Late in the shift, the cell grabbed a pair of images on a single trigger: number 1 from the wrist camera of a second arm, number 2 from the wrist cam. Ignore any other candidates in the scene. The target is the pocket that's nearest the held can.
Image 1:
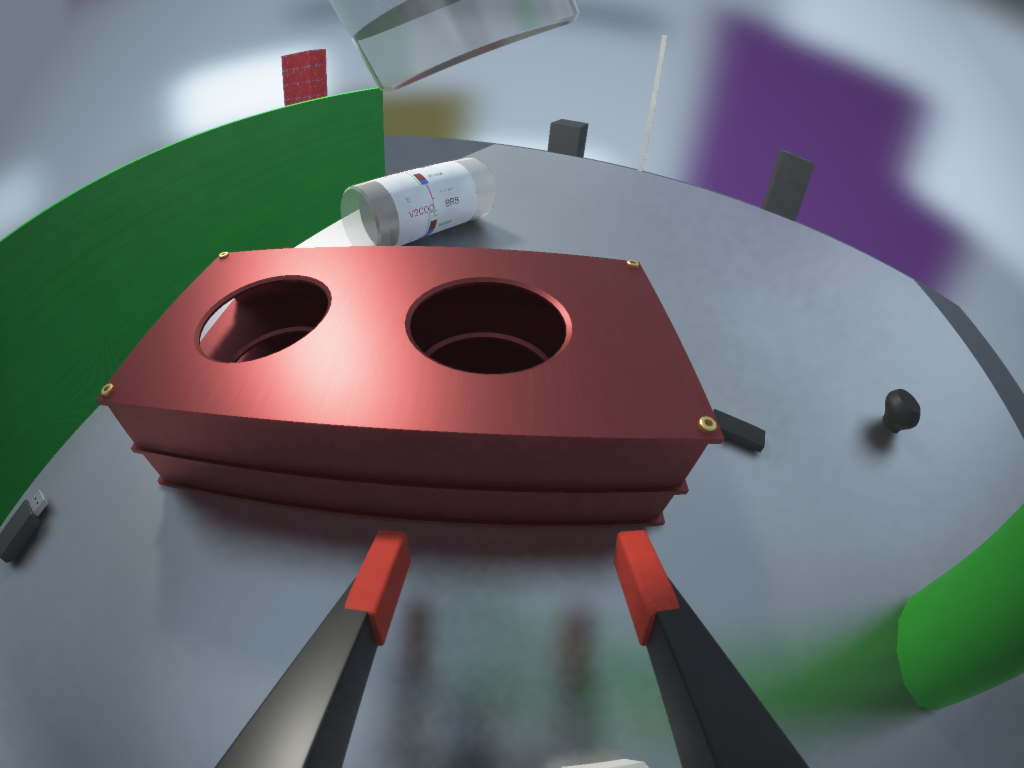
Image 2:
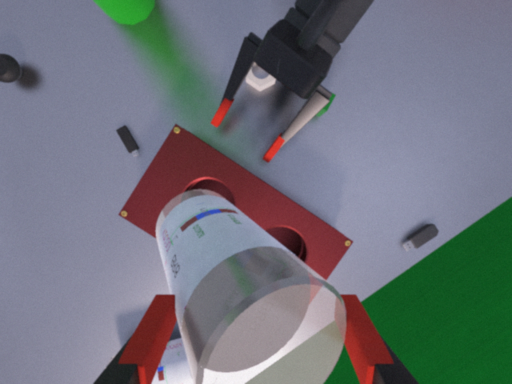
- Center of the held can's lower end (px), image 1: (479, 50)
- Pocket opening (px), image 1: (488, 318)
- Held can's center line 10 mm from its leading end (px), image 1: (466, 22)
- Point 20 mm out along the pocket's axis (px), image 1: (491, 275)
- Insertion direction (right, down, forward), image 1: [-0.08, 0.72, 0.69]
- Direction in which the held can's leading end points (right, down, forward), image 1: [0.36, 0.61, 0.71]
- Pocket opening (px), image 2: (207, 206)
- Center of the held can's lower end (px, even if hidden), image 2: (197, 227)
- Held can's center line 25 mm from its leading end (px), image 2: (205, 239)
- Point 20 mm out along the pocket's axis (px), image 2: (204, 208)
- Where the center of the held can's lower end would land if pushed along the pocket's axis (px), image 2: (214, 208)
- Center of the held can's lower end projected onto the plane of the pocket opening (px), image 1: (468, 320)

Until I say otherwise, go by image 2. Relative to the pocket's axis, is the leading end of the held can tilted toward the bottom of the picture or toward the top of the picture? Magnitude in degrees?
9.2° up

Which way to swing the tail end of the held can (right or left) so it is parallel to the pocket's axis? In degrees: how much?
23.9° left

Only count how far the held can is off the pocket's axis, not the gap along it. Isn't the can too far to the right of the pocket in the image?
Yes

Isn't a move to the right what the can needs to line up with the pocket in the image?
No

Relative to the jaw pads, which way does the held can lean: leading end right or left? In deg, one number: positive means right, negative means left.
-24.9

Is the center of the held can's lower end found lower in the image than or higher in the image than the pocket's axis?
Lower

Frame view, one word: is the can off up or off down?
down

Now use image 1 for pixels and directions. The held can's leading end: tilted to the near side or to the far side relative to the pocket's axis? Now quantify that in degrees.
4.9° to the far side
